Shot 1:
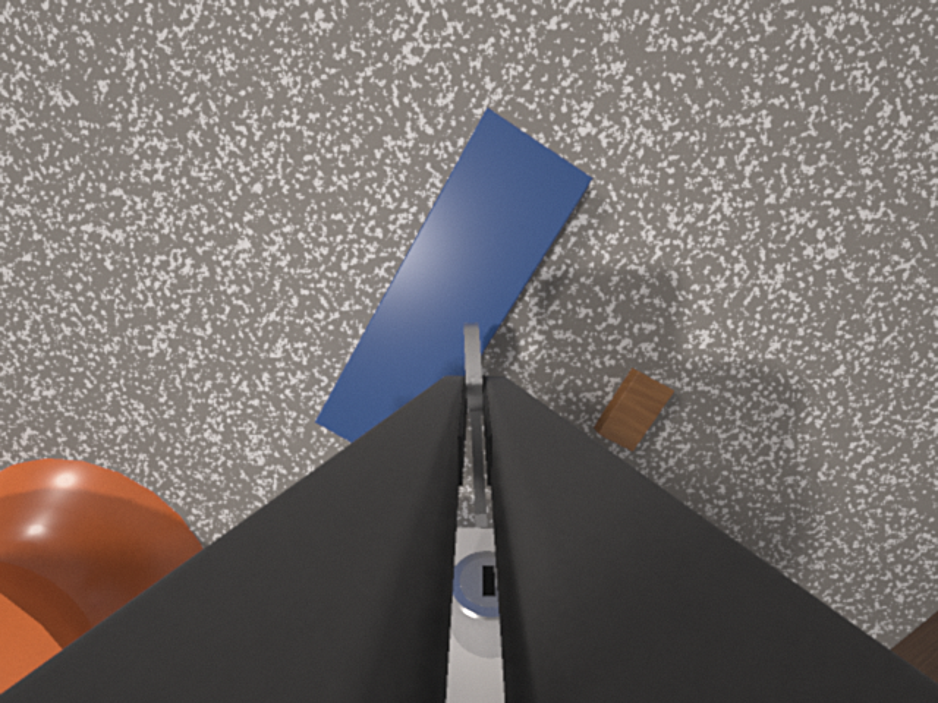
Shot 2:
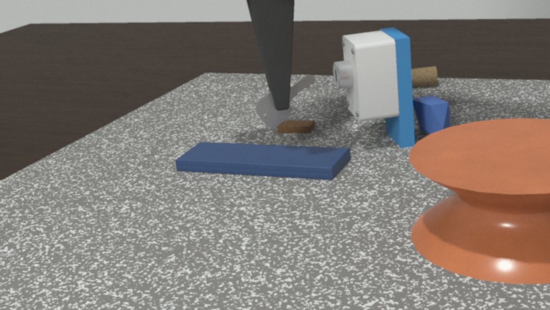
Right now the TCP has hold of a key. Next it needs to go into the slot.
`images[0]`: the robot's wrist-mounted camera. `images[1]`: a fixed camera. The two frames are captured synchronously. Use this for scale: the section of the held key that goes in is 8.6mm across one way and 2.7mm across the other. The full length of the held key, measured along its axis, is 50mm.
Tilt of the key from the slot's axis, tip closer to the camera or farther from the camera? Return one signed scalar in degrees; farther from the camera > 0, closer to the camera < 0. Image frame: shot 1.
-30.5
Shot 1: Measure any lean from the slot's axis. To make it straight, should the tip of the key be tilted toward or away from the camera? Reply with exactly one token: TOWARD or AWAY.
AWAY
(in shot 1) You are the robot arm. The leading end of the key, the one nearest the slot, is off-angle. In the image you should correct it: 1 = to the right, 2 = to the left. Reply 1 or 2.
2
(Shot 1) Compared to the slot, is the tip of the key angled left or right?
Right.
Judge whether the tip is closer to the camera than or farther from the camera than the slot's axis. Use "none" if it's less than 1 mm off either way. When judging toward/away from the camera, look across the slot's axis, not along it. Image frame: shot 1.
closer
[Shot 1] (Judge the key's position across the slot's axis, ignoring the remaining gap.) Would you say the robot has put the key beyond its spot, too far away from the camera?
No
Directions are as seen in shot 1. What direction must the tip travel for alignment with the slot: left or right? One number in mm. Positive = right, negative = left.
1.8
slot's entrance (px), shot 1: (488, 580)
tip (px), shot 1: (481, 526)
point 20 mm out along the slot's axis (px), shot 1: (489, 509)
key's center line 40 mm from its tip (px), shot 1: (473, 363)
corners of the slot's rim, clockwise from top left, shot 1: (482, 565), (494, 565), (496, 597), (482, 596)
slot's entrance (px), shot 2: (336, 75)
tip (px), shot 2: (314, 76)
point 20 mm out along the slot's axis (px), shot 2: (309, 79)
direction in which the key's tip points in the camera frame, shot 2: [0.79, -0.62, -0.02]
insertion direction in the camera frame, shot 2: [0.98, -0.15, 0.11]
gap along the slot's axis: 16.9 mm
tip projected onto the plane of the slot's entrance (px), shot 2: (336, 73)
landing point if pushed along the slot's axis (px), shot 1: (481, 586)
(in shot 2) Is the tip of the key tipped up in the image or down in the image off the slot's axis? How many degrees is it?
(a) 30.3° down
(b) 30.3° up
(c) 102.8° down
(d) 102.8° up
b
